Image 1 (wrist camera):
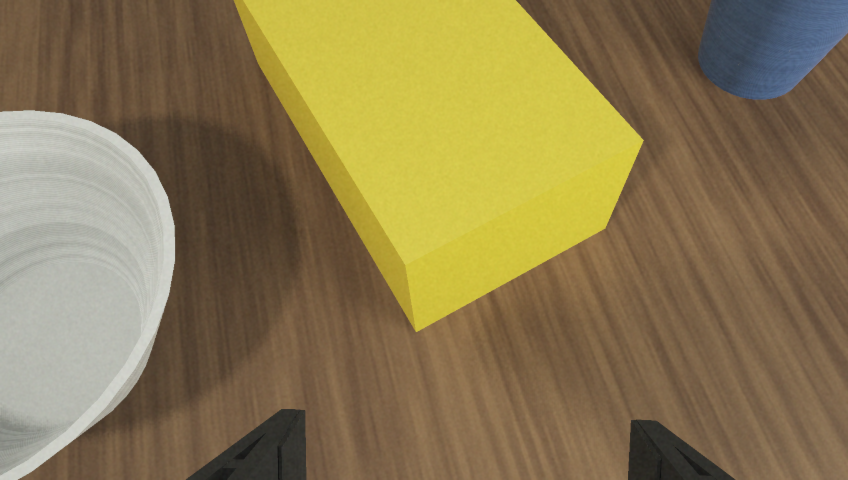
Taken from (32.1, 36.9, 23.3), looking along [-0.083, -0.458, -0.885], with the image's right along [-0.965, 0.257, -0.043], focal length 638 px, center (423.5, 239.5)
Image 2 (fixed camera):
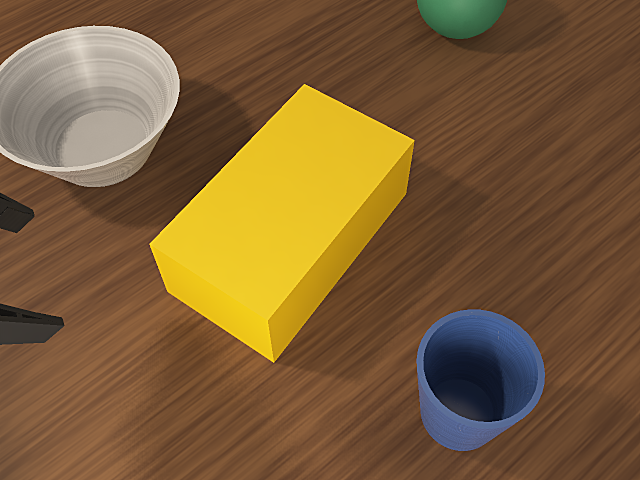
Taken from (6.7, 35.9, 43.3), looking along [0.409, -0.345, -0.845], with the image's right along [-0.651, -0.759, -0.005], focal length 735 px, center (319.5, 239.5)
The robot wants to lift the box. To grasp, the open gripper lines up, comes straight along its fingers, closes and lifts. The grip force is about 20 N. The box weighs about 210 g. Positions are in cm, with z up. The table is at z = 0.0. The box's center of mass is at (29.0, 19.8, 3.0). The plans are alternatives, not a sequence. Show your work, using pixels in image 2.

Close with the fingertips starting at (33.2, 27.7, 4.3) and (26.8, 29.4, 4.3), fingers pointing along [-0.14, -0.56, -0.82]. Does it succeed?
Open fingertips: (149, 230) and (187, 315)
Their height above the table: 4.3 cm
Way in: clear.
The fingers overlap it by 1.6 cm from their tips.
They meet a corner or a slope.
That's too steep for friction to hold.
Answer: No

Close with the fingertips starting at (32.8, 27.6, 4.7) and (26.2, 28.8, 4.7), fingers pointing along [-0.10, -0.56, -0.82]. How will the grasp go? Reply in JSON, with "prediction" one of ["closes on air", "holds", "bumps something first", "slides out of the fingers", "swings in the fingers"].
Open fingertips: (154, 231) and (200, 313)
Their height above the table: 4.7 cm
Way in: clear.
The fingers overlap it by 1.5 cm from their tips.
They meet a corner or a slope.
That's too steep for friction to hold.
Answer: {"prediction": "slides out of the fingers"}
